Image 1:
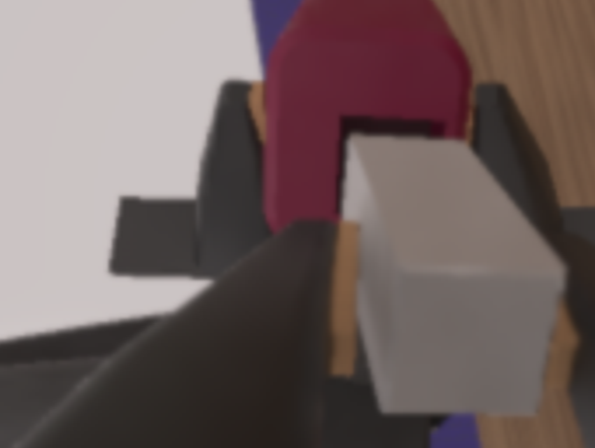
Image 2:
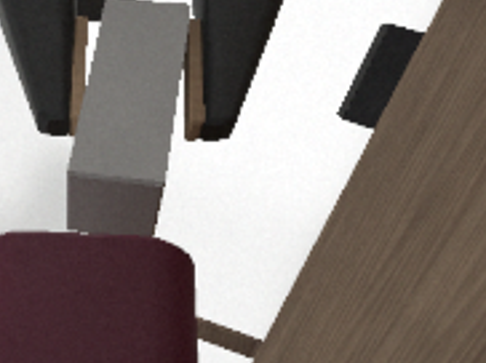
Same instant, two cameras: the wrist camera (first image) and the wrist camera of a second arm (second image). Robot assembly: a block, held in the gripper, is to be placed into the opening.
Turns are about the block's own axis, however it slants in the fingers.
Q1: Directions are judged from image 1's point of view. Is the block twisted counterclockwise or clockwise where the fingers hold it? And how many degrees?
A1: clockwise, 1.9 deg
